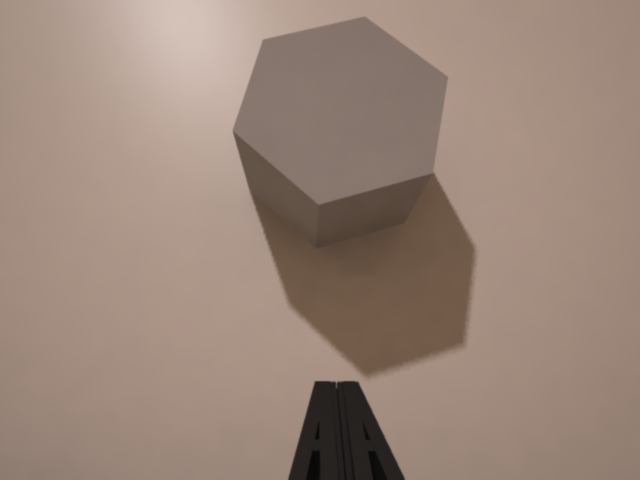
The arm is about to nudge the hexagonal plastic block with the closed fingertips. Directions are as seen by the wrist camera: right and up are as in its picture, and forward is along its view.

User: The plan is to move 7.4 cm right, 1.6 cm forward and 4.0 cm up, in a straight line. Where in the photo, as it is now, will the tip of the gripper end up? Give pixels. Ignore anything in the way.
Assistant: [588, 242]

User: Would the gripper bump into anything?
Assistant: No.

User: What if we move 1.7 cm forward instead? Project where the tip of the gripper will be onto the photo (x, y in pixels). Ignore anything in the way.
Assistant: [333, 378]

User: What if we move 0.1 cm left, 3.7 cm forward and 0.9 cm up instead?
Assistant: [329, 333]

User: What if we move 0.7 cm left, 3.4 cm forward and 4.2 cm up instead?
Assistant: [312, 236]

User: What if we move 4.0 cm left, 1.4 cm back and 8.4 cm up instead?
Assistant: [161, 47]

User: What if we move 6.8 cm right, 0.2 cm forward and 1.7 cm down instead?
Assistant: [595, 460]
